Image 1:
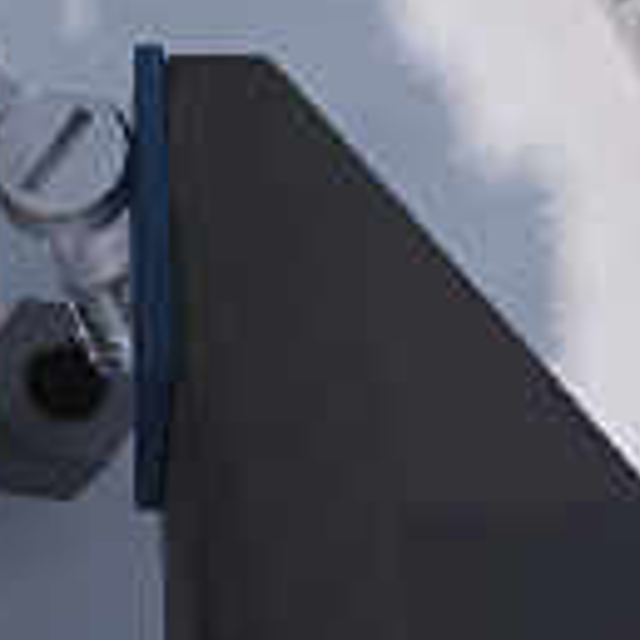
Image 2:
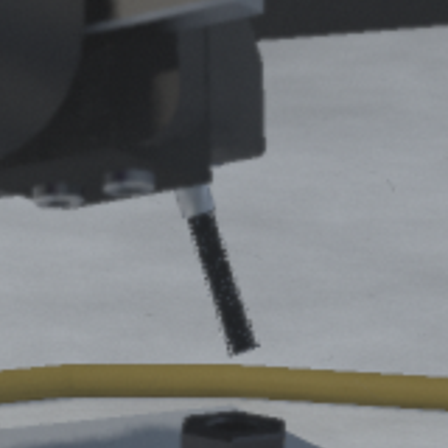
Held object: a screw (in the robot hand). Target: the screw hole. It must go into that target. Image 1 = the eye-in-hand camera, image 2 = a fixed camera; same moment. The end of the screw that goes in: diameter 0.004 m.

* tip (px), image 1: (117, 347)
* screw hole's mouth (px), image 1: (65, 380)
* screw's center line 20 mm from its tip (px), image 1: (81, 229)
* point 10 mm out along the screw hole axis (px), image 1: (107, 333)
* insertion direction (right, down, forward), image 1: [-0.25, 0.38, 0.89]
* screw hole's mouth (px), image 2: (233, 424)
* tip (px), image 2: (244, 352)
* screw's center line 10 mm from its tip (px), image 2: (216, 267)
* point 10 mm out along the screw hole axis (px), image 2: (237, 338)
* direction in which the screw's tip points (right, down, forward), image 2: [0.32, 0.94, 0.09]
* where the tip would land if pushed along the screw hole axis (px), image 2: (241, 426)
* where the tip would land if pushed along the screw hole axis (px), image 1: (81, 387)

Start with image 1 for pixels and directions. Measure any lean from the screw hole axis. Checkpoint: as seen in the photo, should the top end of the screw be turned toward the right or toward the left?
right

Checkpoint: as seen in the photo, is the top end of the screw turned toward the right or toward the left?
left

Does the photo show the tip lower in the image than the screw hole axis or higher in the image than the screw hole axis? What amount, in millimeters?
0 mm
